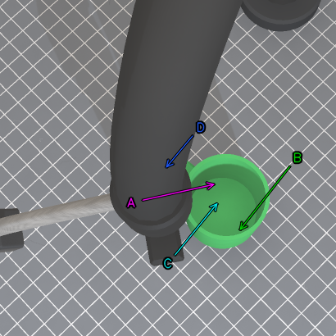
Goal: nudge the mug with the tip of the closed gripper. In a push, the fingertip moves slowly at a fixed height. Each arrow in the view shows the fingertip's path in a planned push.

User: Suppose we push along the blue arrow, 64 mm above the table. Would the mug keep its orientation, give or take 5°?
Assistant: No
